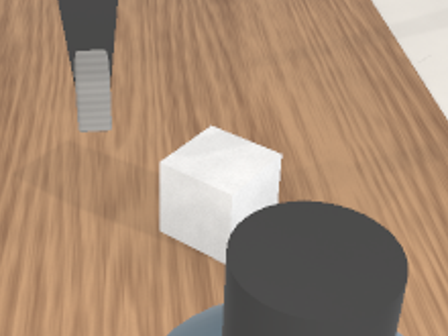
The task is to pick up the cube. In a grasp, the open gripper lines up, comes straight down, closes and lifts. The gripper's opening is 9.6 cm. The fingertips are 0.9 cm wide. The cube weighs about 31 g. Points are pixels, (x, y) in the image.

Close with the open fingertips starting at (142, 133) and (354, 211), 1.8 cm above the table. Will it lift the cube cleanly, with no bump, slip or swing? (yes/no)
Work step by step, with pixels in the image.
Way in: clear.
The fingers overlap it by 1.5 cm from their tips.
Width at the pads: 3.2 cm
Once gripped, the pads press on it head-on.
Weight: about 31 g
Center of mass: (219, 193), 1.6 cm horizontally from the middle of where it's gripped
The pads can hold that.
Answer: yes
